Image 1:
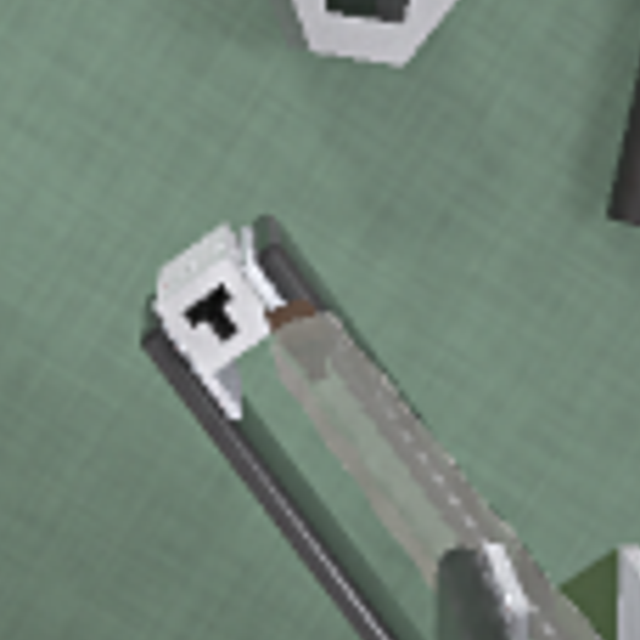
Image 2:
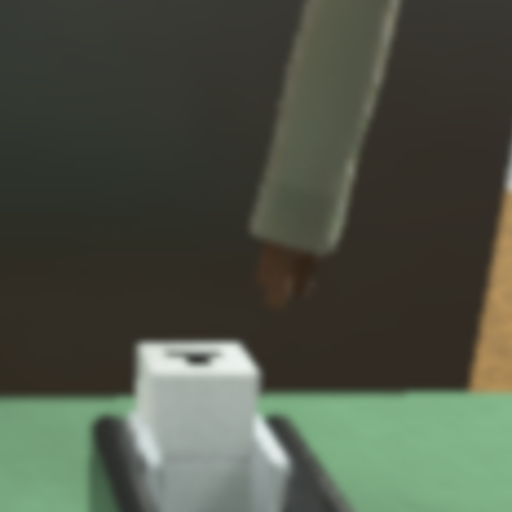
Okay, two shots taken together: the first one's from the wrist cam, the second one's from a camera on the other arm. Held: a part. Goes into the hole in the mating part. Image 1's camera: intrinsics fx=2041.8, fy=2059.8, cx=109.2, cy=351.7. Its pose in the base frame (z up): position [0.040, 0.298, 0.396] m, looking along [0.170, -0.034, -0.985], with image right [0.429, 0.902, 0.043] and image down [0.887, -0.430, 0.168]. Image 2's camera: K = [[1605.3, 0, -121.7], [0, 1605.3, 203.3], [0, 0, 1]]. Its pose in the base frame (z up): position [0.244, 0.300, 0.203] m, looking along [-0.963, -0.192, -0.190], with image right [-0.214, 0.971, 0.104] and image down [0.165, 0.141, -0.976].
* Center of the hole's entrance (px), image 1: (216,317)
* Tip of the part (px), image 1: (287,322)
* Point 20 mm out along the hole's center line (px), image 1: (217,358)
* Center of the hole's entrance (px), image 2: (196,358)
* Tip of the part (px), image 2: (278,295)
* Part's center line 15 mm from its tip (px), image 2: (312,159)
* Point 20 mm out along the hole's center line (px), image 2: (202,163)
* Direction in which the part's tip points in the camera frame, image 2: [-0.09, 0.87, 0.48]
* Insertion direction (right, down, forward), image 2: [0.01, 0.98, 0.19]
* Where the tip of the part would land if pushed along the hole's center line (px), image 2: (275,369)
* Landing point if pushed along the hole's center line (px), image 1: (285,308)

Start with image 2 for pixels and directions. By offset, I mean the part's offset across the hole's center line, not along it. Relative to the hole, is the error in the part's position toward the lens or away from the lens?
Toward the lens

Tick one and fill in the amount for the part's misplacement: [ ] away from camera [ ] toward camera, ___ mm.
Toward camera, 2 mm

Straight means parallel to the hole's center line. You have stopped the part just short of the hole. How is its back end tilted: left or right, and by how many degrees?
Right, 10°

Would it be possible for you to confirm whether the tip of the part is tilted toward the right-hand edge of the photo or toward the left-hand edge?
It is tilted toward the left-hand edge.

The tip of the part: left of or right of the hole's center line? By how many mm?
Right, 8 mm

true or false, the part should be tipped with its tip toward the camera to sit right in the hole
true

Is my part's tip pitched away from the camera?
Yes.

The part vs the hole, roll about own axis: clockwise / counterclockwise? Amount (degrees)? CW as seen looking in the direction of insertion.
Hard to tell from this view: somewhere between 42 degrees clockwise and 11 degrees clockwise. I'd look again from closer, or from another side.
